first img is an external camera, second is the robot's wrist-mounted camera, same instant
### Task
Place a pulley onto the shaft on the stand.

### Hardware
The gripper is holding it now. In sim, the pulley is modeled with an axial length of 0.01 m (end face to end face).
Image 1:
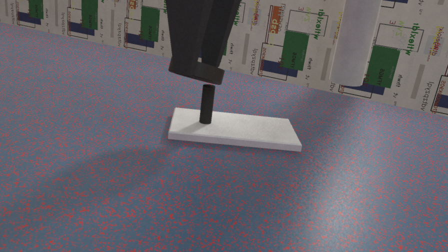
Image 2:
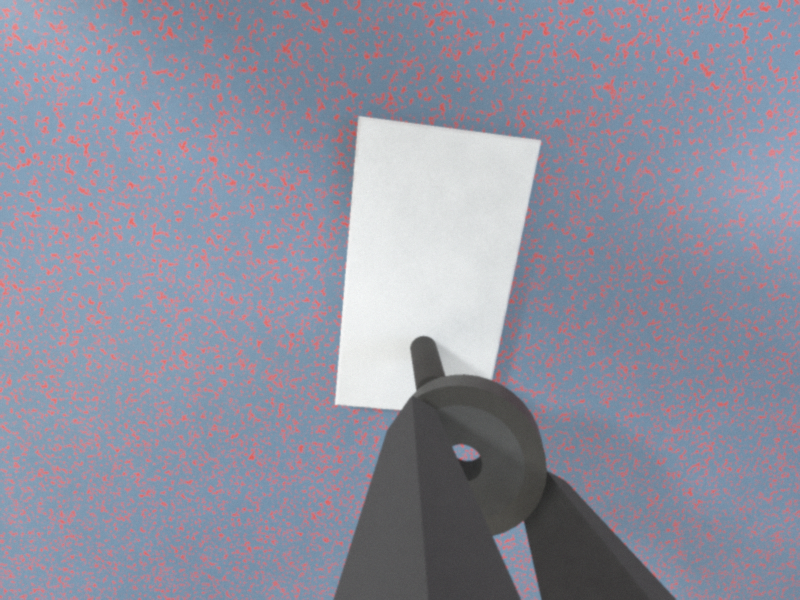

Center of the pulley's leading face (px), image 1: (194, 78)
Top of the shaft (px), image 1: (209, 85)
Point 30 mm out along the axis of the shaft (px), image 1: (213, 45)
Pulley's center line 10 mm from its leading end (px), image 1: (198, 64)
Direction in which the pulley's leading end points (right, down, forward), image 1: [-0.26, 0.97, 0.05]
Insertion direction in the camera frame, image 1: [-0.12, 0.93, 0.35]
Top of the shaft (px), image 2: (432, 391)
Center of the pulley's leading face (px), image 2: (466, 443)
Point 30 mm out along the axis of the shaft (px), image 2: (449, 465)
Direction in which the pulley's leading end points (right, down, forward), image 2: [0.23, -0.11, 0.97]
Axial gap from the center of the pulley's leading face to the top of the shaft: 7 mm
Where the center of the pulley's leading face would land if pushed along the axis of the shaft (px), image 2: (461, 428)
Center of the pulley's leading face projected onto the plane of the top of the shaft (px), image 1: (193, 87)
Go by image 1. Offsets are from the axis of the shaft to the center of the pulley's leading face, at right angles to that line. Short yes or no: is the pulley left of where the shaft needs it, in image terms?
Yes
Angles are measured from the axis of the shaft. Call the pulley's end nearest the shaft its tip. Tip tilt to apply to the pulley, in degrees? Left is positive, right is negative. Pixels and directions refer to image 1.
-9°
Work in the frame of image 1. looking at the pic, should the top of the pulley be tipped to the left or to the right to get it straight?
left
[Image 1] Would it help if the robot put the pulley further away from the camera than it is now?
Yes
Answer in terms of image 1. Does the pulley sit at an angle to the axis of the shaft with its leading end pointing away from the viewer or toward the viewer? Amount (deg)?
17° toward
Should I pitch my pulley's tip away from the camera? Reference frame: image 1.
Yes.
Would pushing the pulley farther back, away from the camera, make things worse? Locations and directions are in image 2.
Yes
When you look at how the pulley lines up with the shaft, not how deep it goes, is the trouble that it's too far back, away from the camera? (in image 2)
Yes
